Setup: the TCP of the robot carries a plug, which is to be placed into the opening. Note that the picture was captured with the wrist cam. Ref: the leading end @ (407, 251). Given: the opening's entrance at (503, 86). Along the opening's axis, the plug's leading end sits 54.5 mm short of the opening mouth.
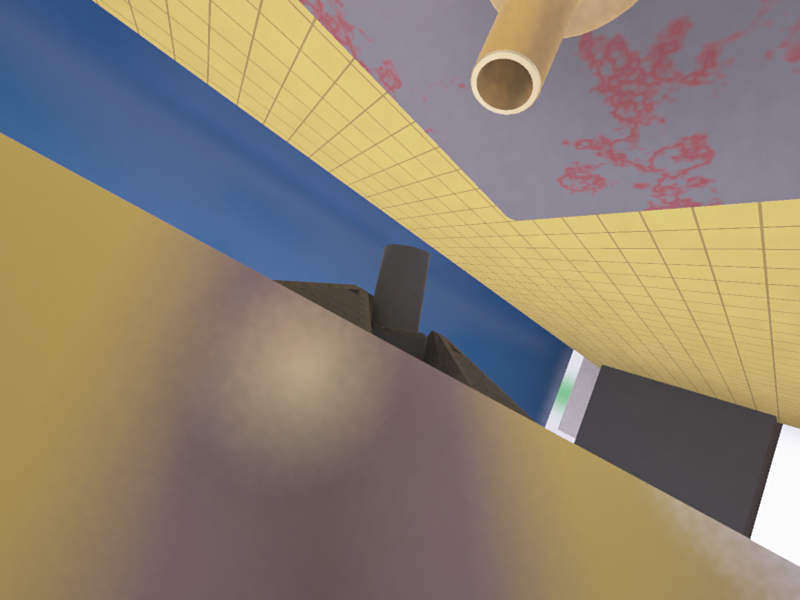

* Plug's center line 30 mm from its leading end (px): (390, 341)
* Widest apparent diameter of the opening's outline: 57 px
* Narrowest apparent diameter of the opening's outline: 51 px
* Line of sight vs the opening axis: 45 degrees
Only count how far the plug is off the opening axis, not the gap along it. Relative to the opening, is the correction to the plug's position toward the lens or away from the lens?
Toward the lens
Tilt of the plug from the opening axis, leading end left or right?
Left
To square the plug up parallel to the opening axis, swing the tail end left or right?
Left
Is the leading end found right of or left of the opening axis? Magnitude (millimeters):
Left, 6.7 mm
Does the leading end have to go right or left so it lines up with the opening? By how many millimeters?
Right, 6.7 mm
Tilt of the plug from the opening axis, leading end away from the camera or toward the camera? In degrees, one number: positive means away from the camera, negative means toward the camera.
-2
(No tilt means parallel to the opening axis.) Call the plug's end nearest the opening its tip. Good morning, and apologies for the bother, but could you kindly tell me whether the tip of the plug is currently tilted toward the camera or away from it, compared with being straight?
Toward
